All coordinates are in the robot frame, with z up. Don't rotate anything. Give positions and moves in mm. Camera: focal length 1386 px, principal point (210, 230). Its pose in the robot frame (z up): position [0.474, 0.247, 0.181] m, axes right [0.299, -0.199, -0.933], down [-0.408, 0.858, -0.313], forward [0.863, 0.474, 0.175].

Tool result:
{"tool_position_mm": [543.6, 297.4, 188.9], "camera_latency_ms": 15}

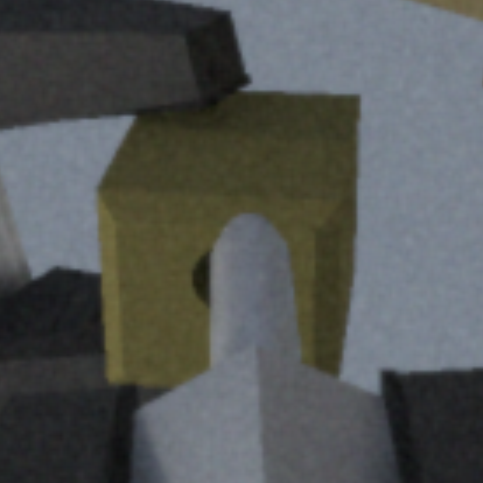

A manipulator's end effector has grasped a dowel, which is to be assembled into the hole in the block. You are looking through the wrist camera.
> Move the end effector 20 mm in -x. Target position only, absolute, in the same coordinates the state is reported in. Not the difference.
[523.6, 297.4, 188.9]
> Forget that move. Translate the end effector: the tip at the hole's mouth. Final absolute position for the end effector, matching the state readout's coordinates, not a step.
[551.8, 306.6, 191.0]
